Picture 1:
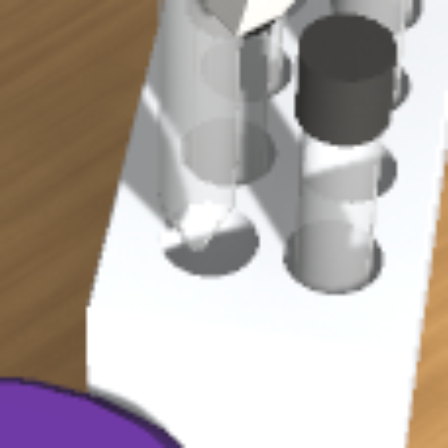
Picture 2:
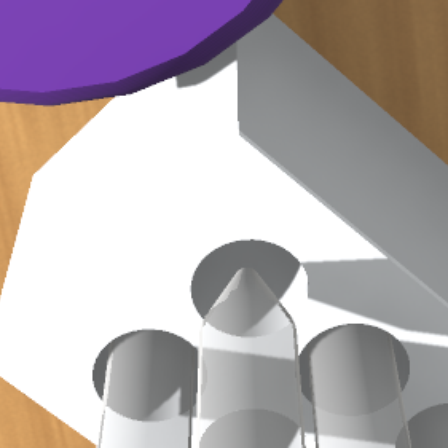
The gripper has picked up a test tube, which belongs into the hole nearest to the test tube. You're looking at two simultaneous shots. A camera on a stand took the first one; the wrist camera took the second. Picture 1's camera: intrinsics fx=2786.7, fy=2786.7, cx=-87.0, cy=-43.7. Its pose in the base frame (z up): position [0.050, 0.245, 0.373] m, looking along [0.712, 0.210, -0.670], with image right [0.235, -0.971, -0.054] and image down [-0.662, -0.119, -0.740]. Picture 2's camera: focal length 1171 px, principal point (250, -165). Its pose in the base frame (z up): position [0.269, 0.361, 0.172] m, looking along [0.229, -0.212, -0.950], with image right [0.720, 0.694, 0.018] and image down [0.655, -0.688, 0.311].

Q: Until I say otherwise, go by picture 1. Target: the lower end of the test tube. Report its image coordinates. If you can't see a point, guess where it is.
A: (195, 243)
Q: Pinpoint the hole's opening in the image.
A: (209, 239)
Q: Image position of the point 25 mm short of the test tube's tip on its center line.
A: (198, 132)
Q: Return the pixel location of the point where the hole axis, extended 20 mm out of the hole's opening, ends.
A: (211, 151)
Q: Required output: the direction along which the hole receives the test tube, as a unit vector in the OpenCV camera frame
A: [0.05, 0.74, 0.67]
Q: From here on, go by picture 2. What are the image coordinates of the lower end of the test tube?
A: (246, 276)
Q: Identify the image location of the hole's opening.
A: (249, 289)
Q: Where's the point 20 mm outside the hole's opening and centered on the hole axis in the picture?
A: (252, 406)
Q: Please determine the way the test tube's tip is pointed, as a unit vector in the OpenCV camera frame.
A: [-0.02, -0.31, 0.95]
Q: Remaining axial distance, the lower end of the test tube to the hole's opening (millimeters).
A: 1 mm
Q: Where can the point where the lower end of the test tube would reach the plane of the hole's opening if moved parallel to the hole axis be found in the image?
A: (246, 271)
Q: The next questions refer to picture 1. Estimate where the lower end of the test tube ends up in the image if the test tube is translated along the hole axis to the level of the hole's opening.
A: (195, 248)
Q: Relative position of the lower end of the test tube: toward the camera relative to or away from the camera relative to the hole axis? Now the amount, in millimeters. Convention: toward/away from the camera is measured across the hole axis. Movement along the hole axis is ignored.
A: Toward, 2 mm
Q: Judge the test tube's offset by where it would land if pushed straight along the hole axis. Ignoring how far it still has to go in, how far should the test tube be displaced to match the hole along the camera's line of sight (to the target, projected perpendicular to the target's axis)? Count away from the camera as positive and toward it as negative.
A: +2 mm
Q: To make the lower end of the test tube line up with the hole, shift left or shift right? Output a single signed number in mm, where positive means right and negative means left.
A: 2
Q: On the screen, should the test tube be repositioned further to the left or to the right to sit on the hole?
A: It should be repositioned further to the right.
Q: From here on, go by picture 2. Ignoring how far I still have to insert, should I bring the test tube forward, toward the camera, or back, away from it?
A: I should bring it back.
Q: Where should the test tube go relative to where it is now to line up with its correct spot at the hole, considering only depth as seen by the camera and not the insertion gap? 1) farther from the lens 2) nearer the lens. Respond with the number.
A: 1
